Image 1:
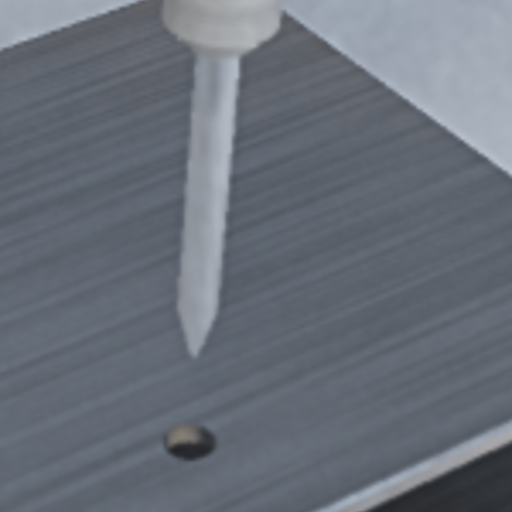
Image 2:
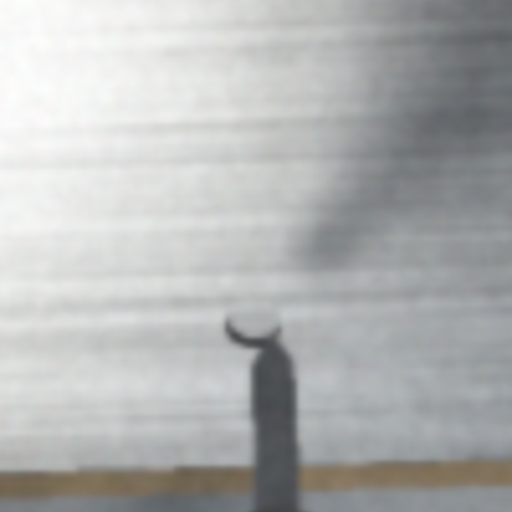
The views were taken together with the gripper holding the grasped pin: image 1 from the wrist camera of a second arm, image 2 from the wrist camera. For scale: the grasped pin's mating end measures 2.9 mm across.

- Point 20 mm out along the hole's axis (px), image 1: (193, 227)
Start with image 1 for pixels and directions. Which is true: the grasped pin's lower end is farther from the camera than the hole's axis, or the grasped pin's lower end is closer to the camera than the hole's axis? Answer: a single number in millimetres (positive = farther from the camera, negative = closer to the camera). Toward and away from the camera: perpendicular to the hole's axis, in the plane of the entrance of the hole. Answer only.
2.9
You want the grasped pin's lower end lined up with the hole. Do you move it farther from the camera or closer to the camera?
Closer
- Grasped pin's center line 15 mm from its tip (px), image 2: (275, 450)
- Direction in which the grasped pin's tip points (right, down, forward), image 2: [-0.01, -0.63, 0.78]
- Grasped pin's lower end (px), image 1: (193, 355)
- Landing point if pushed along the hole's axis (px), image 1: (192, 417)
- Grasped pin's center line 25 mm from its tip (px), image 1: (217, 59)
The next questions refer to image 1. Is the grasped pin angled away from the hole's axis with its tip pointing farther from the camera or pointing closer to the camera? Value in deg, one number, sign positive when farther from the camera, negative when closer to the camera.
-2
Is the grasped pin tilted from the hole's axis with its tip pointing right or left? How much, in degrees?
Left, 3°
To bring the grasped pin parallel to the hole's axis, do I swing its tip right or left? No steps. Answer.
Right
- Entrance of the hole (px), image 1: (190, 442)
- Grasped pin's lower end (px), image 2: (272, 336)
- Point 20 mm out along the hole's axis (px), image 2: (236, 471)
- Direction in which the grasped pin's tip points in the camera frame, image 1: [-0.03, 0.73, 0.68]
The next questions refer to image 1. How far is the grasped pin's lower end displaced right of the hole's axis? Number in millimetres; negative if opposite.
0.2
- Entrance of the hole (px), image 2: (253, 323)
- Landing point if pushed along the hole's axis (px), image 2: (276, 293)
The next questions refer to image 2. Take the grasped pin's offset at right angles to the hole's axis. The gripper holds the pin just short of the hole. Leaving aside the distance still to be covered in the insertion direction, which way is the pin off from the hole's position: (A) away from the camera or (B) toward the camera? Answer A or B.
B
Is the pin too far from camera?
No
